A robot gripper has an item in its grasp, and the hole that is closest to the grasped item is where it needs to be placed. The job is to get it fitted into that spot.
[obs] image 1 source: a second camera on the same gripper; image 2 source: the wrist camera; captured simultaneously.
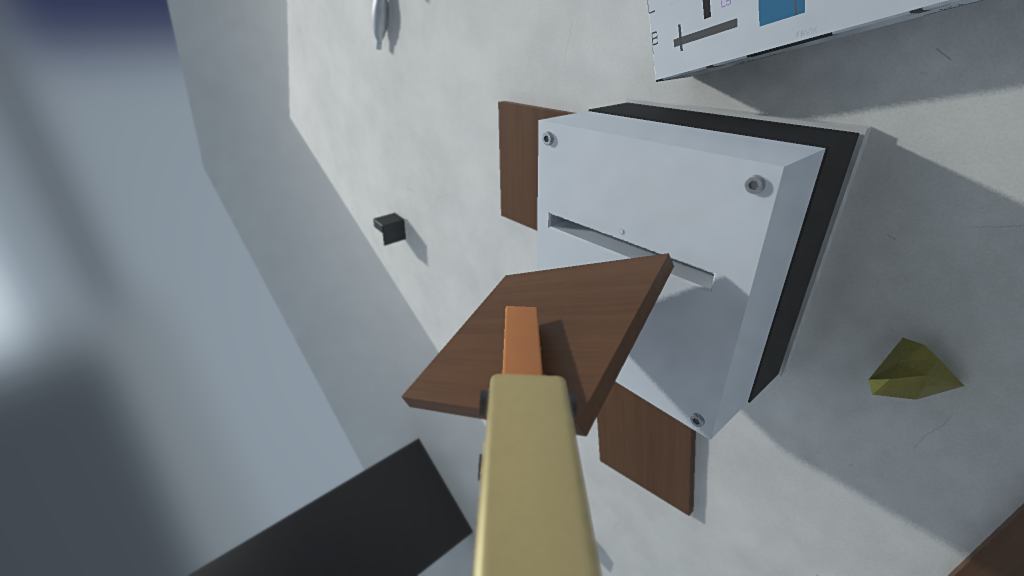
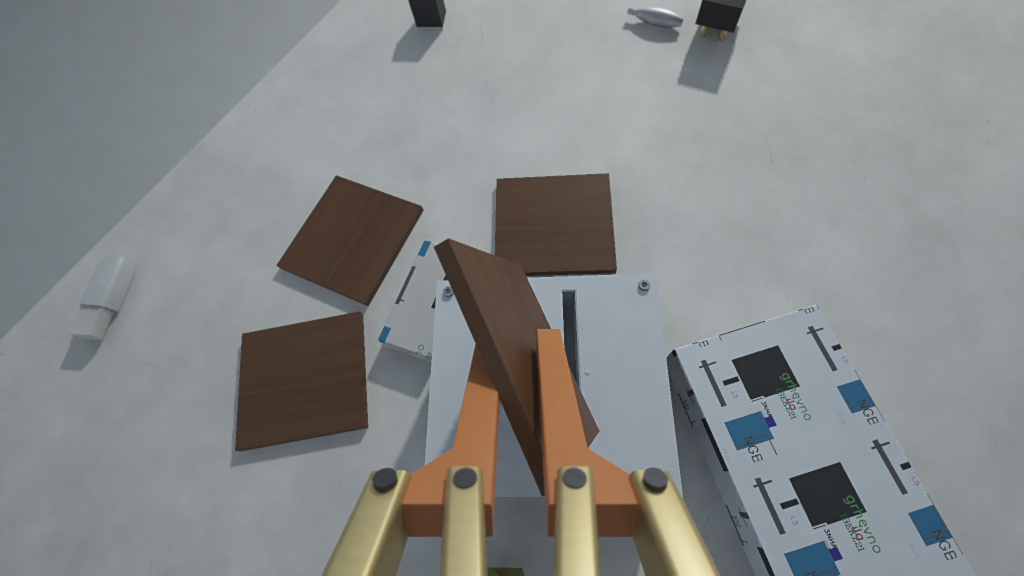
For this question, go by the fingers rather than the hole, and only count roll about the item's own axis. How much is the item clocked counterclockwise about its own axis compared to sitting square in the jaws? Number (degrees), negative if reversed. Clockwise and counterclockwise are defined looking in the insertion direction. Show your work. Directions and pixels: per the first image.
Across its leading end, its midline runs from [575, 265] to [581, 276]
Square in the fingers, that would run from [578, 265] to [578, 276]
So it's rolled about 26° counterclockwise
=> +26
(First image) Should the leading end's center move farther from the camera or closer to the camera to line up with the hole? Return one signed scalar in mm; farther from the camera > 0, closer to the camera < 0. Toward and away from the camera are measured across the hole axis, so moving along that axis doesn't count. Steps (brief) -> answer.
Leading end at [578, 271], hole at [619, 247]
Gap along the axis ≈ 13.1 mm
Pushed straight in, it lands at [603, 259]
Its miss has a component of 19.6 px farther from the camera
Scale that way ≈ 2.13 px/mm
Offset = 19.6 / 2.13 = 9.2 mm
=> -9.2
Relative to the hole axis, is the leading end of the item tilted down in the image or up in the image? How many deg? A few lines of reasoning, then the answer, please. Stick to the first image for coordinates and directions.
Leading end at [578, 271]
50 mm back along its center line: [502, 378]
If it were straight, that would be at [459, 326]
The difference has a component of 64.4 px down in the image
At about 3.57 px/mm, that's 64.4 / 3.57 = 18.0 mm
Its back end leans asin(18.0 / 50) = 21° that way, so its leading end points up in the image
=> up, 21°
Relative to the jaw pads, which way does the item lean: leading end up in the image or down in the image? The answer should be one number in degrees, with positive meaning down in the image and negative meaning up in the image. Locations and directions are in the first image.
-18
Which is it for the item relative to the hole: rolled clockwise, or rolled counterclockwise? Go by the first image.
counterclockwise
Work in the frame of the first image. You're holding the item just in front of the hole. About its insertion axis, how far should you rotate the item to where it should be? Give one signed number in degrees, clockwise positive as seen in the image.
+22°
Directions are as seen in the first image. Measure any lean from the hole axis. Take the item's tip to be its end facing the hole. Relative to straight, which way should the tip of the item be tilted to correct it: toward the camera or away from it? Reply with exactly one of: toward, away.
toward
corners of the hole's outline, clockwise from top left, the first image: [549, 214], [713, 274], [709, 290], [549, 226]
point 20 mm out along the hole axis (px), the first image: [580, 265]
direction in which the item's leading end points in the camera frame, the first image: [0.51, -0.62, 0.60]
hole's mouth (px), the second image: [572, 371]
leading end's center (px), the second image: [553, 347]
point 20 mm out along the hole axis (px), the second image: [573, 359]
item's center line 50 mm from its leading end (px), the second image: [509, 356]
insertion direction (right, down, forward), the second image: [0.09, 0.37, 0.92]
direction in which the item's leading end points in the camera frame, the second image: [0.32, 0.07, 0.95]
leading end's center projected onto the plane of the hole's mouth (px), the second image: [553, 356]
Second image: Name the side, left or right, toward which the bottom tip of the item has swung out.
right
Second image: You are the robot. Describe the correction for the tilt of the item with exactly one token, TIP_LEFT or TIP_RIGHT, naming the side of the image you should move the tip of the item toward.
TIP_LEFT
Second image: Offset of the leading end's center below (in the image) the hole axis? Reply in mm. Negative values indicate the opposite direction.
-6.3
